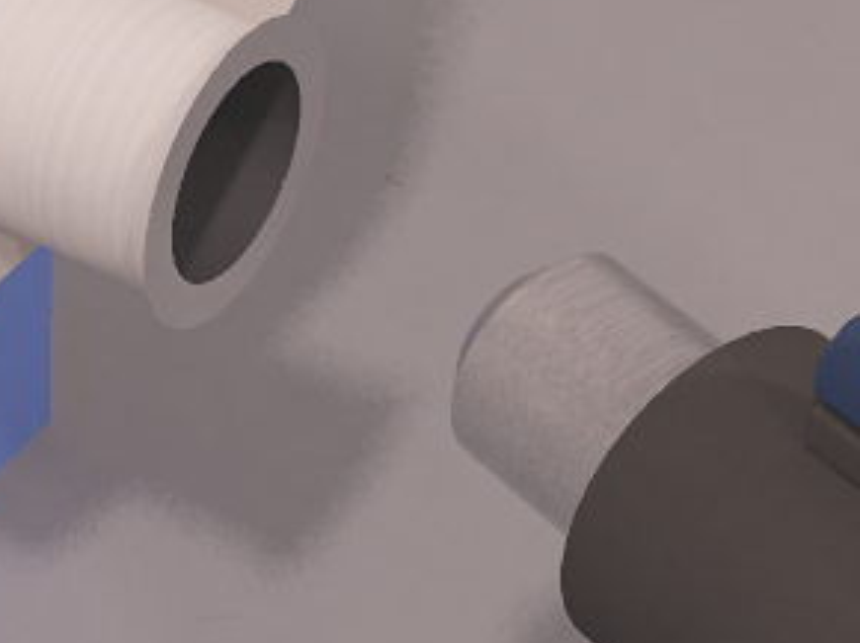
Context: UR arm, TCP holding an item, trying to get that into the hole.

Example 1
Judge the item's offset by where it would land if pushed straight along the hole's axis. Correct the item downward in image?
No

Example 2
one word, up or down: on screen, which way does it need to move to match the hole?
up

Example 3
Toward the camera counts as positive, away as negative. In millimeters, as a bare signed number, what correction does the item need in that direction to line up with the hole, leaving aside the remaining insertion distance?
-2.3

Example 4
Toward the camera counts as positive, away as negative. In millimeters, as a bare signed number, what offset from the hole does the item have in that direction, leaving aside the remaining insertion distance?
2.3

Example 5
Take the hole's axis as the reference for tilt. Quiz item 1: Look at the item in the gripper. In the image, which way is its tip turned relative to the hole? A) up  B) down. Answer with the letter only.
A

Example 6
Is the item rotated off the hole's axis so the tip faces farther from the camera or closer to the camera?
Farther
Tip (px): (522, 339)
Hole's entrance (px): (236, 172)
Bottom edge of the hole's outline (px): (189, 282)
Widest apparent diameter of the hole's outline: 239 px
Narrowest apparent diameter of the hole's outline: 96 px
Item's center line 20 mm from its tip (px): (793, 557)
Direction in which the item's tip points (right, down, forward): [-0.55, -0.50, 0.67]
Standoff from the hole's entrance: 19.5 mm
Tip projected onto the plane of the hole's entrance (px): (204, 203)
